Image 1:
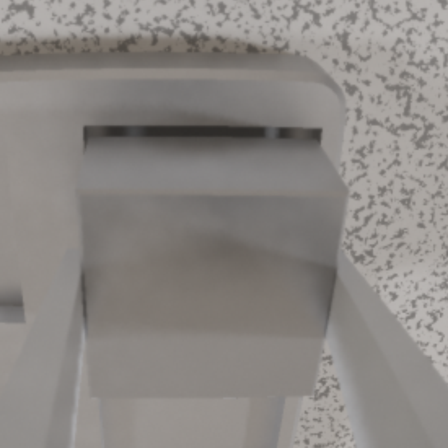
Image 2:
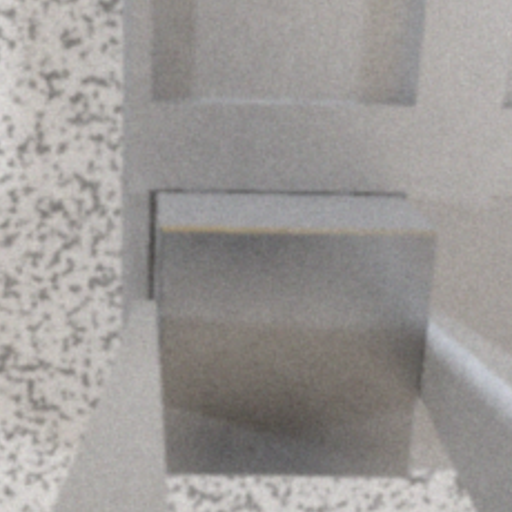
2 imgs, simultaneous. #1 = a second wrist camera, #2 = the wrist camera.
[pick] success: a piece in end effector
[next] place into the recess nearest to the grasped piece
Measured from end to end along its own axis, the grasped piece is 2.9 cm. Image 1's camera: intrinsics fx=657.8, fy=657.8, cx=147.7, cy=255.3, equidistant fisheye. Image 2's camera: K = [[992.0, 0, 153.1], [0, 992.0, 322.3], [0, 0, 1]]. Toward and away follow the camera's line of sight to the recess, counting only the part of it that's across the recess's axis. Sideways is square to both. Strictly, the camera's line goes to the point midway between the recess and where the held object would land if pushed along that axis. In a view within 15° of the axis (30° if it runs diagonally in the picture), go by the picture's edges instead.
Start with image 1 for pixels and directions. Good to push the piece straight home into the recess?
Yes. It's lined up and straight, so guide it straight in.
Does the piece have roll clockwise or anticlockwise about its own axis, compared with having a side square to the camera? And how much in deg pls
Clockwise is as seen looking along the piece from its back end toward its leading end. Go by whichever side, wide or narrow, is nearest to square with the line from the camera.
Clockwise, 9.0°
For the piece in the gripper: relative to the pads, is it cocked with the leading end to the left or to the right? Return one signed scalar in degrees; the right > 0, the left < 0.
0.2
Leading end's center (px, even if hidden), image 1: (200, 236)
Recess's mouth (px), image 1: (200, 232)
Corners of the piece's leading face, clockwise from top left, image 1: (92, 138), (312, 141), (289, 319), (100, 320)
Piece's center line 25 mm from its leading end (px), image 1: (208, 296)
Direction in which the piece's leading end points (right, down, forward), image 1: [0.00, -0.50, 0.86]
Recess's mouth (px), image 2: (270, 312)
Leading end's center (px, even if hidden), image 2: (271, 308)
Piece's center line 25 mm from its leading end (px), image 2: (288, 352)
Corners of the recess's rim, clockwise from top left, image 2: (149, 189), (406, 193), (381, 425), (145, 422)
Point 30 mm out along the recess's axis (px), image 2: (290, 367)
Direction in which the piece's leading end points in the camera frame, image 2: [-0.01, -0.34, 0.94]
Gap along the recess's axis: 0.2 mm
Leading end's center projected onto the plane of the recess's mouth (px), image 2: (271, 308)
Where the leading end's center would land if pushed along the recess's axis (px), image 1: (200, 236)
